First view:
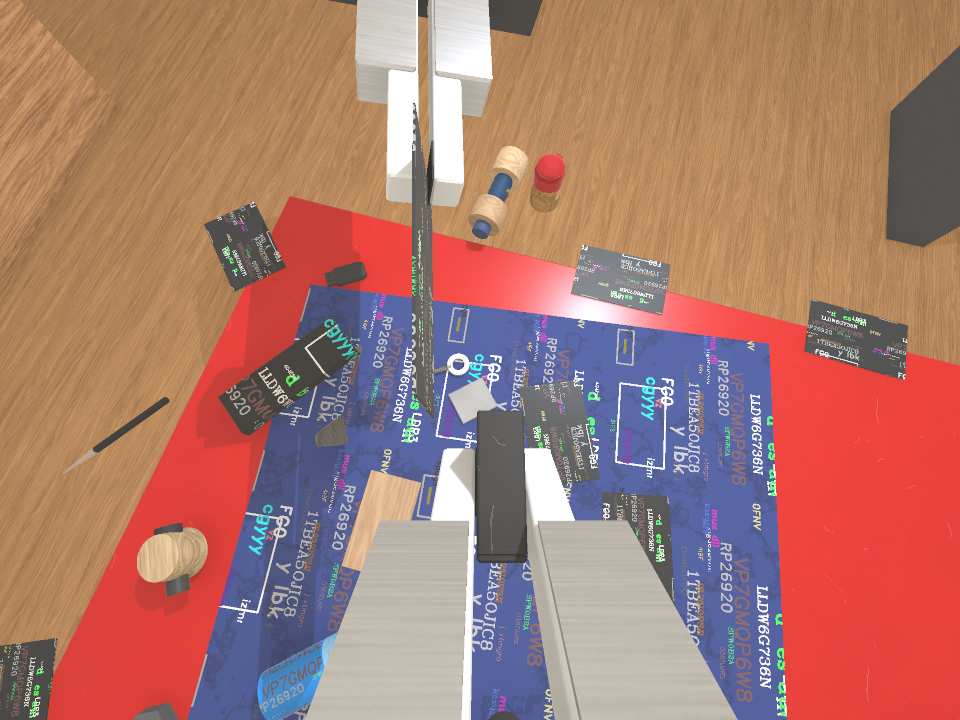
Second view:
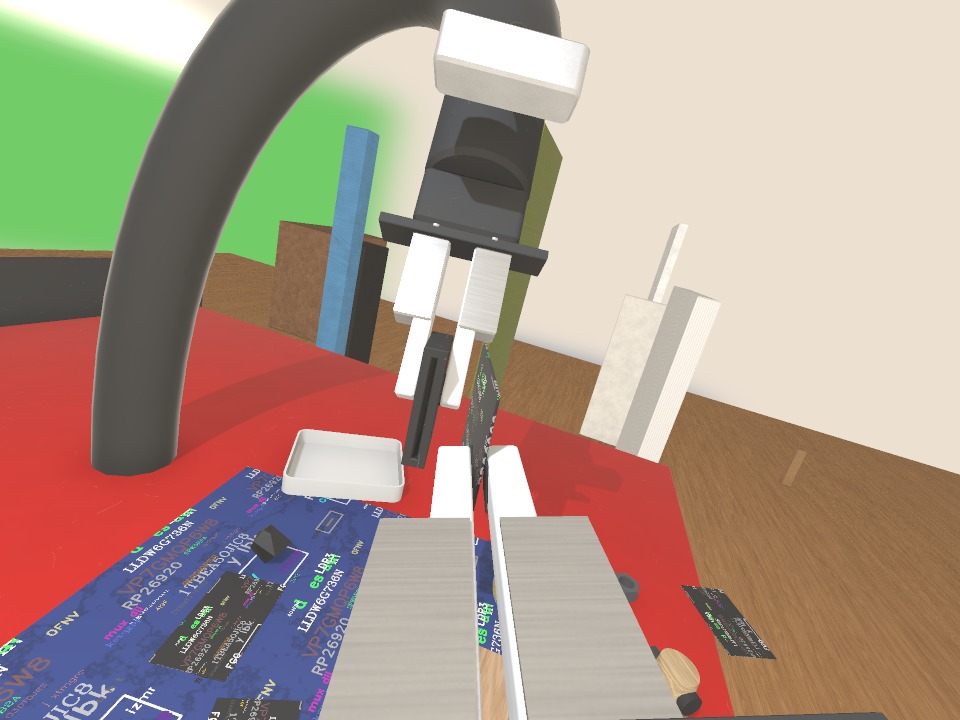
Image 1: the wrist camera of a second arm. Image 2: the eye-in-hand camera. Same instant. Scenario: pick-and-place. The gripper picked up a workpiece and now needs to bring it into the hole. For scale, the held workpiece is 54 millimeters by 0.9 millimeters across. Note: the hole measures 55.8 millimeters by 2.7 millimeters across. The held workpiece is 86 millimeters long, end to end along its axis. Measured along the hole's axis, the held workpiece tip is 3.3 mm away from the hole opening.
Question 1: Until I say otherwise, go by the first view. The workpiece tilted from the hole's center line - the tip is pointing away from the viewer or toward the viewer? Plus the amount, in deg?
3° away
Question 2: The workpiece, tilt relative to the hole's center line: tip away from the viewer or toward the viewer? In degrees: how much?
3° away
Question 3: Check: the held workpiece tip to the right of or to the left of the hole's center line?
Left
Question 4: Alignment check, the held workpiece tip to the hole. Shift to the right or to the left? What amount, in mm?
22.6 mm right
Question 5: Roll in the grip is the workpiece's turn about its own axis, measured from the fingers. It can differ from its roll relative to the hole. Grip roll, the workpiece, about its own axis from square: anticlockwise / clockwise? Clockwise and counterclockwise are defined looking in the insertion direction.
Clockwise
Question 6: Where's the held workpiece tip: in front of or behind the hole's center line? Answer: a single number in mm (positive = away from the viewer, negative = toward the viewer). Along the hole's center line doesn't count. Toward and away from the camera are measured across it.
-15.0
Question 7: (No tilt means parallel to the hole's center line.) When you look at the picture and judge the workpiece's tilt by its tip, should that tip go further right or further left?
The tip should go further left.
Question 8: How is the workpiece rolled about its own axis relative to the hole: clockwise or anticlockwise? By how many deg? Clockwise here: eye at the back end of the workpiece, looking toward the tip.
1° anticlockwise
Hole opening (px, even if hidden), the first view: x=496, y=427
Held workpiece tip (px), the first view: x=425, y=408
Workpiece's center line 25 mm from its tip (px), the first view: x=424, y=330
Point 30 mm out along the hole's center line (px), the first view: x=495, y=342
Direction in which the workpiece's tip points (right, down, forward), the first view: [0.04, 0.97, -0.24]
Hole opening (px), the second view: x=424, y=410
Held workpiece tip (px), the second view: x=473, y=393
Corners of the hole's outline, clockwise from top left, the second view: x=432, y=358, x=437, y=359, x=416, y=459, x=411, y=458
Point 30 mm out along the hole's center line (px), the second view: x=415, y=436
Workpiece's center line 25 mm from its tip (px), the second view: x=474, y=410
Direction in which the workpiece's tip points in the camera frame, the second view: [-0.04, -0.23, 0.97]
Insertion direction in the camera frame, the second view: [0.01, -0.27, 0.96]
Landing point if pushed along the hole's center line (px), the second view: x=473, y=390
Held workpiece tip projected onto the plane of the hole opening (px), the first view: x=425, y=419
